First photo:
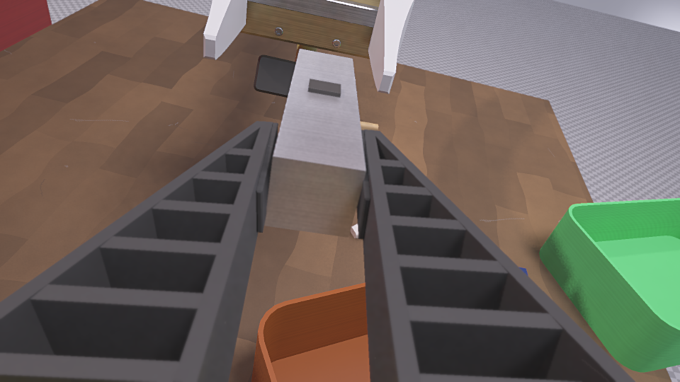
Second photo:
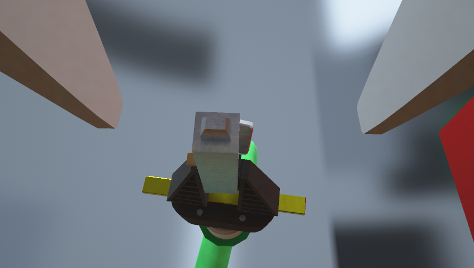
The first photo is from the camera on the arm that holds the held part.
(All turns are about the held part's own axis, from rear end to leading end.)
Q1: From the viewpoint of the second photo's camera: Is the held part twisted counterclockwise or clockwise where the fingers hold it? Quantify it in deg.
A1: 6° counterclockwise
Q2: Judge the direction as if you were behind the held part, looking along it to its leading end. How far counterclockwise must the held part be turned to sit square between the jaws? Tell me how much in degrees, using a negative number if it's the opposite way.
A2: 6
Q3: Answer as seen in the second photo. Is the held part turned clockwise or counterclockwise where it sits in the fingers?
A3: Counterclockwise
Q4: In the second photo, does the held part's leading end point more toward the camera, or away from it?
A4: Toward
